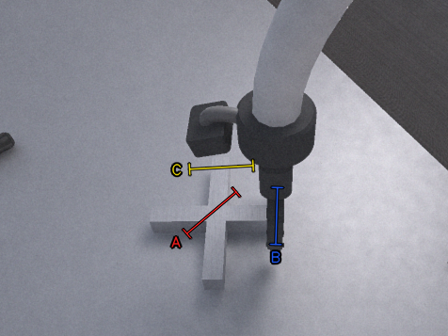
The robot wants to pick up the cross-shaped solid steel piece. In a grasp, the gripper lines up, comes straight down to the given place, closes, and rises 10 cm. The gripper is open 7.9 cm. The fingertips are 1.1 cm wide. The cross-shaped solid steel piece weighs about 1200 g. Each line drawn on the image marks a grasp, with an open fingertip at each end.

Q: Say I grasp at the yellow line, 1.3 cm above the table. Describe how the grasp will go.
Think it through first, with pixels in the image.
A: Open fingertips: [189, 169] and [253, 165]
Way in: clear.
The fingers overlap it by 1.1 cm from their tips.
Width at the pads: 2.1 cm
Once gripped, the pads press on it head-on.
Weight: about 1200 g
Center of mass: [217, 218], 7.7 cm horizontally from the middle of where it's gripped
That's more twist than the pads can resist.
Answer: It swings in the fingers, since they grip too far from its center of mass.
